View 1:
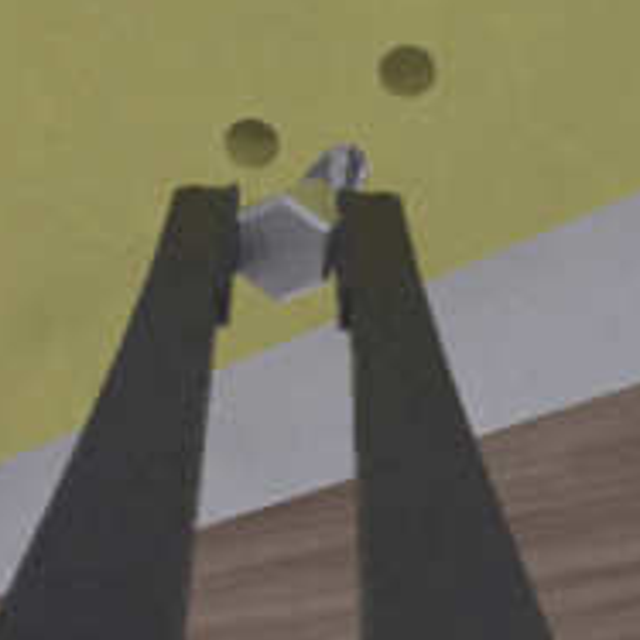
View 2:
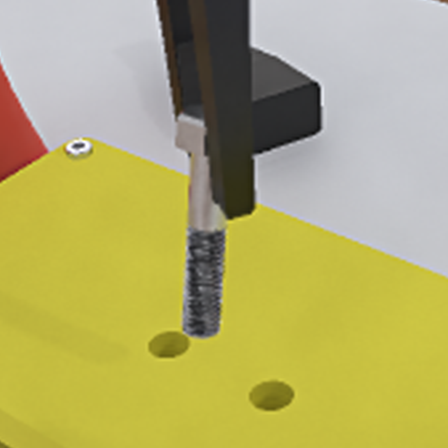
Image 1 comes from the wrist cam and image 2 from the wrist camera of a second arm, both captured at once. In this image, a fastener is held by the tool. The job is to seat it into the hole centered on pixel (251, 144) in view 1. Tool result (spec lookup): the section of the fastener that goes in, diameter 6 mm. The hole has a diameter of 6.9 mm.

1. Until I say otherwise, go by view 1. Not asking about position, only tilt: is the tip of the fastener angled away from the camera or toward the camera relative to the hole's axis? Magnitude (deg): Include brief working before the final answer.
Tip at (344, 167)
30 mm back along its center line: (290, 238)
If it were straight, that would be at (331, 302)
The difference has a component of 51.0 px toward the camera
At about 8.97 px/mm, that's 51.0 / 8.97 = 5.7 mm
Its rear end leans asin(5.7 / 30) = 11° that way, so its tip points away from the camera
Final answer: away, 11 deg
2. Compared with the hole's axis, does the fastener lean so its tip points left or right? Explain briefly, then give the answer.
Tip at (344, 167)
30 mm back along its center line: (290, 238)
If it were straight, that would be at (331, 302)
The difference has a component of 51.1 px left
At about 10.3 px/mm, that's 51.1 / 10.3 = 5.0 mm
Its rear end leans asin(5.0 / 30) = 10° that way, so its tip points right
Final answer: right
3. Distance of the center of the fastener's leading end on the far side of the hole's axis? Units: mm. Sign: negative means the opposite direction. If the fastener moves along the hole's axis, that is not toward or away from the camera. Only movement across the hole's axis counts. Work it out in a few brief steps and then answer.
View 1: tip at (344, 167), hole at (251, 144)
View 2: tip at (200, 330), hole at (169, 344)
Let g be the gap along the axis, d the offset away from view 1's camera, and s the offset to the right in view 1
s ≈ 11.4 mm
In view 1 it looks 0.2 mm out along the axis: 0.44 g + 0.9 d - 0.06 s = 0.2
In view 2 it looks 1.3 mm out along the axis: 0.78 g - 0.05 d - 0.62 s = 1.3
Solving: g = 10.5 mm, d = -4.1 mm
Final answer: -4.1
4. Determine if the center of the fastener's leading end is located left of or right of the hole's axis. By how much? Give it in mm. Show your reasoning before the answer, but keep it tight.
Tip at (344, 167), hole at (251, 144)
Gap along the axis ≈ 10.5 mm
Pushed straight in, it lands at (348, 129)
Its miss has a component of 93.3 px right
Scale that way ≈ 8.19 px/mm
Offset = 93.3 / 8.19 = 11.4 mm
Final answer: right, 11.4 mm
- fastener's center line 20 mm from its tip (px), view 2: (207, 207)
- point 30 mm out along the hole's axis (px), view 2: (145, 188)
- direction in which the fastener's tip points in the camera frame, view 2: [-0.05, 0.92, 0.38]
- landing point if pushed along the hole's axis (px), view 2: (207, 383)
